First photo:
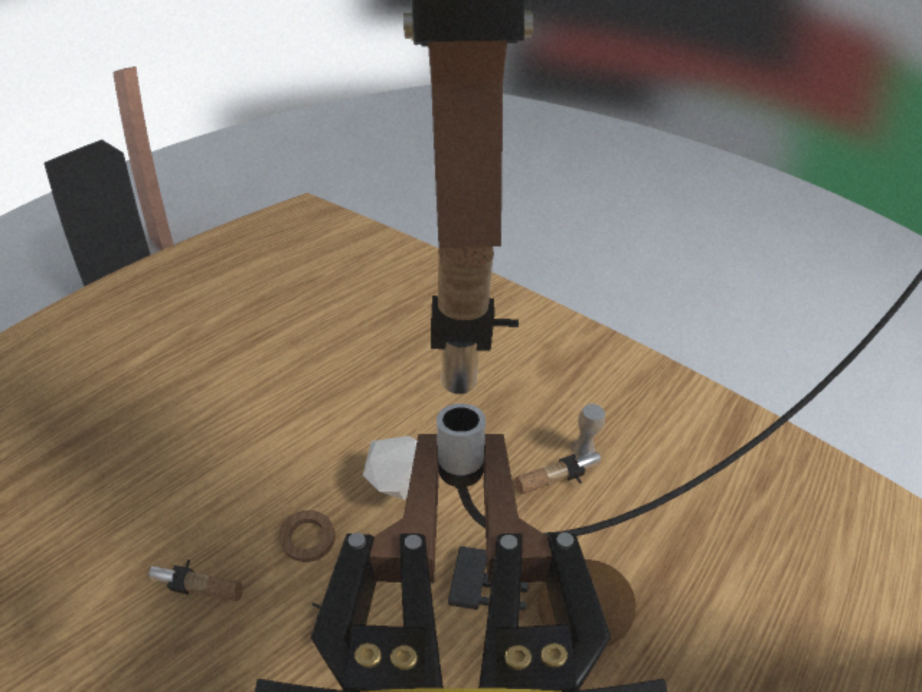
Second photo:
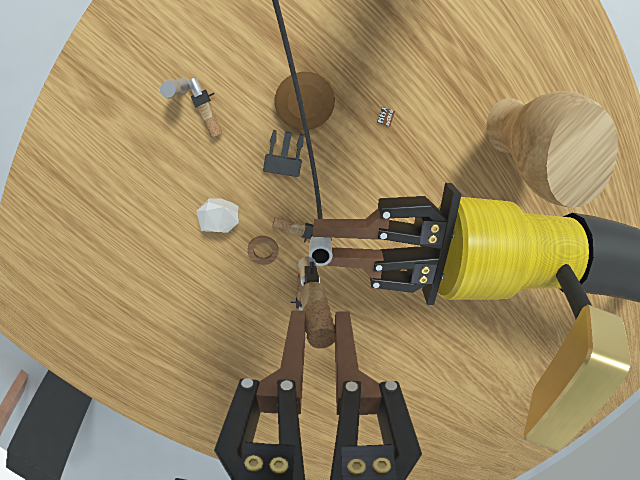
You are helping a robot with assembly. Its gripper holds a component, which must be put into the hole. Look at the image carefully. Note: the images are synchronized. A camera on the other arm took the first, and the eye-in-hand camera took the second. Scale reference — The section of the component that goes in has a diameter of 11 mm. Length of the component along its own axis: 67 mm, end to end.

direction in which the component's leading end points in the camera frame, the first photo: [-0.04, 0.74, 0.67]

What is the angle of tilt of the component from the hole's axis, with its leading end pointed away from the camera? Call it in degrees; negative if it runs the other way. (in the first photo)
+8

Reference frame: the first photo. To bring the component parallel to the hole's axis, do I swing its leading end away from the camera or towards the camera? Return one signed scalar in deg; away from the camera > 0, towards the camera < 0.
-8
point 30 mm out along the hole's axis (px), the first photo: (460, 337)
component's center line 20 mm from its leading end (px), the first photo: (461, 332)

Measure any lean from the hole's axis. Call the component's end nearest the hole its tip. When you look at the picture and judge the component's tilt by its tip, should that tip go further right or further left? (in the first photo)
The tip should go further right.

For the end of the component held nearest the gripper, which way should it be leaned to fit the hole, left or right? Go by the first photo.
left
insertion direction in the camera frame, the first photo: [0.00, 0.83, 0.56]
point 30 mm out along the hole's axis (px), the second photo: (320, 284)
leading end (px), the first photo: (458, 381)
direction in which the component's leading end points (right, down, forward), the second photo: [-0.13, -0.46, 0.88]
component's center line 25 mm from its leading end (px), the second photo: (311, 286)
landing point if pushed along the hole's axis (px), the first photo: (458, 402)
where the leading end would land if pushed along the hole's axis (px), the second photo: (307, 256)
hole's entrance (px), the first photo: (460, 419)

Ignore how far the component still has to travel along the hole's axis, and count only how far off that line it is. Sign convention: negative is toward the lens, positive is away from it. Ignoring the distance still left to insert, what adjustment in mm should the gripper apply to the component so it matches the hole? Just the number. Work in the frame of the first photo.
-8.3

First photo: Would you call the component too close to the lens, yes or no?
No
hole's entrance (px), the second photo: (320, 256)
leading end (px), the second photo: (307, 263)
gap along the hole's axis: 8.2 mm
